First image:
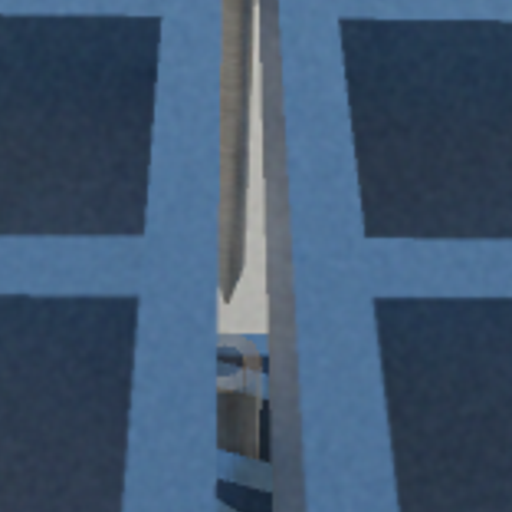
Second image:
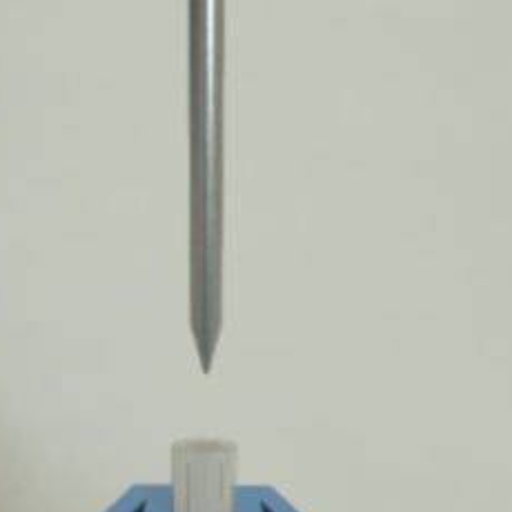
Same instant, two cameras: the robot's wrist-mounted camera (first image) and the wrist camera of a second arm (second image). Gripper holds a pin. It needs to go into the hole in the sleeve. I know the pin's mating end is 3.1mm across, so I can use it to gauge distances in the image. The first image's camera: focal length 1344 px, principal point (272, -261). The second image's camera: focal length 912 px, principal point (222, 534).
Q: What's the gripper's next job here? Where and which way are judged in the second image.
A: It's lined up and straight, so guide it straight in.
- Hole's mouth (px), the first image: (225, 361)
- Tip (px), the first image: (226, 302)
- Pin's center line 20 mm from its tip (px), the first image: (232, 124)
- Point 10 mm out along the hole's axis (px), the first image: (225, 277)
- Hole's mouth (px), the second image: (204, 445)
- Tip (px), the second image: (206, 373)
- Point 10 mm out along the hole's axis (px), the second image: (206, 343)
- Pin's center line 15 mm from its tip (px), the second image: (206, 210)
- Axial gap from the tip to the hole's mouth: 7 mm
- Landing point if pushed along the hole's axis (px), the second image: (205, 445)
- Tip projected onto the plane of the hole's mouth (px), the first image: (226, 361)
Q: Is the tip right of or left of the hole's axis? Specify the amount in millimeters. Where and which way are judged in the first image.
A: 0 mm
